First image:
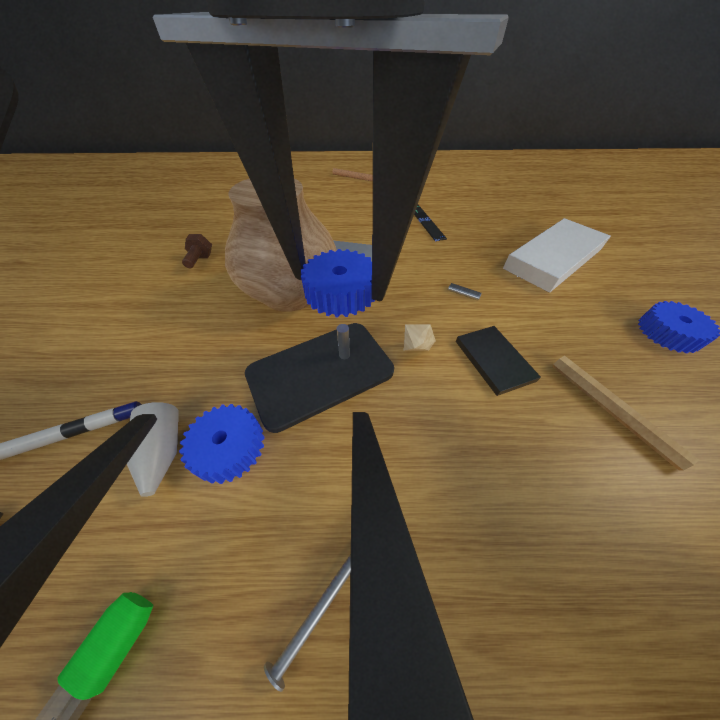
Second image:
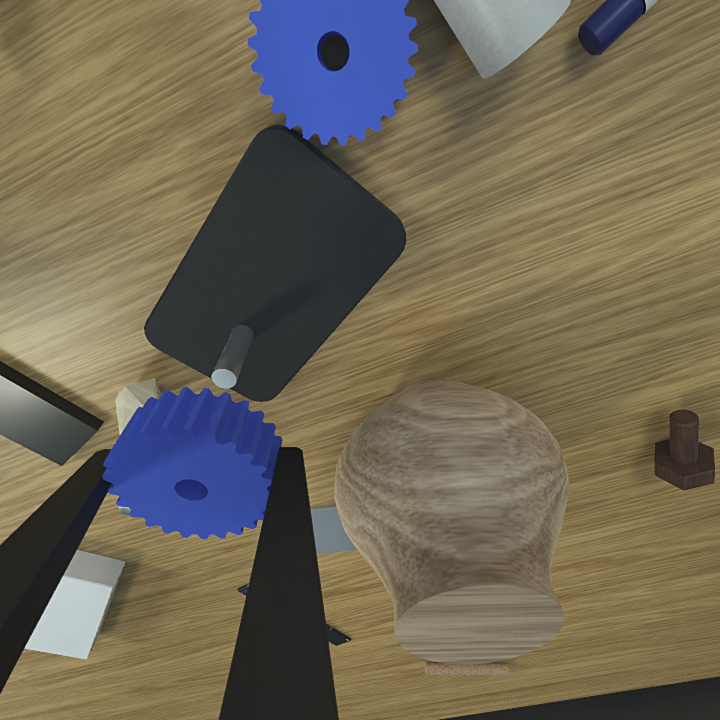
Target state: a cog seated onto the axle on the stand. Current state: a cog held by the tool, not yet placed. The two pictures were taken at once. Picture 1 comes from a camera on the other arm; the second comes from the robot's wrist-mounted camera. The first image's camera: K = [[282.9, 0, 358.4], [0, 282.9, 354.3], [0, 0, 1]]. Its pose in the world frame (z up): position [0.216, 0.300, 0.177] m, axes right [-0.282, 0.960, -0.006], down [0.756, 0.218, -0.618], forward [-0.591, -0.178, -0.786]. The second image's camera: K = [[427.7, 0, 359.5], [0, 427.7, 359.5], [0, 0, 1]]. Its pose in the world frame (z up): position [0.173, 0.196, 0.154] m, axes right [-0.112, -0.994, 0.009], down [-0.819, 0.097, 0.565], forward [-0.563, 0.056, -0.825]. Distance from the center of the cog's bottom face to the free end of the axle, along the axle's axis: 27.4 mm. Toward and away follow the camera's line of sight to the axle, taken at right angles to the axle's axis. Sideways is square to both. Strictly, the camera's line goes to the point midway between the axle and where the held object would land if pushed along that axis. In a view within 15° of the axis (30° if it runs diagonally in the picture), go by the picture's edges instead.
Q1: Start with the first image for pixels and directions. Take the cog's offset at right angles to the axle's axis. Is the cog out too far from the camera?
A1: Yes

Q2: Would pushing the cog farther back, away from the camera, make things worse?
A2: Yes

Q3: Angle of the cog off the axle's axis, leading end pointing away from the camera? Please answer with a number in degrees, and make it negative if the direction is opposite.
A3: 0
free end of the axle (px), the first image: [342, 328]
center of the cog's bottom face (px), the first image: [341, 292]
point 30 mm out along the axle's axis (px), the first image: [340, 293]
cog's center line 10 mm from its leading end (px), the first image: [340, 278]
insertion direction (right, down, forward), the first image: [0.01, 0.62, 0.79]
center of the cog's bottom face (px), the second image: [208, 446]
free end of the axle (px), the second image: [224, 378]
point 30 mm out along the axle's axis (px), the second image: [197, 442]
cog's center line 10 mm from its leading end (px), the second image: [198, 473]
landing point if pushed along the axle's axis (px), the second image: [230, 388]
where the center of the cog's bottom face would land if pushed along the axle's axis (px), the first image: [343, 323]

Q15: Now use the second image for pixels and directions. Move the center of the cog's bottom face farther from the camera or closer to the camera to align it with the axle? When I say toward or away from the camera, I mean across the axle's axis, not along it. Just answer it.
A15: closer

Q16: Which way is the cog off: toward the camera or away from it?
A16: Away from the camera, 3.1 mm.
